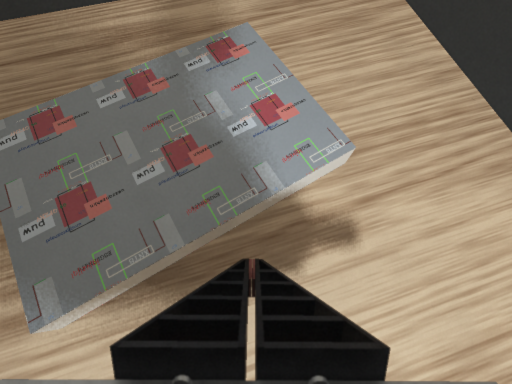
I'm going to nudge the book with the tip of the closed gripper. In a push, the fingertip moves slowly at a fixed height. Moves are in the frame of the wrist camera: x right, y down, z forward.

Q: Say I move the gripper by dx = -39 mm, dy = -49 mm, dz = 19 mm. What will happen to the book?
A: It slides along with almost no turn.

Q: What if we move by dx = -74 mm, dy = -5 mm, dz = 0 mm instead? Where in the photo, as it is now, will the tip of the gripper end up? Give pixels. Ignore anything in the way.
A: (113, 258)

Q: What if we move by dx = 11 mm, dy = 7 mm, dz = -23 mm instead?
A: (275, 297)

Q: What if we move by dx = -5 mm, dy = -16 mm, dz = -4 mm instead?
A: (241, 237)

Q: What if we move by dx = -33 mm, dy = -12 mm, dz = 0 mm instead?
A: (189, 244)
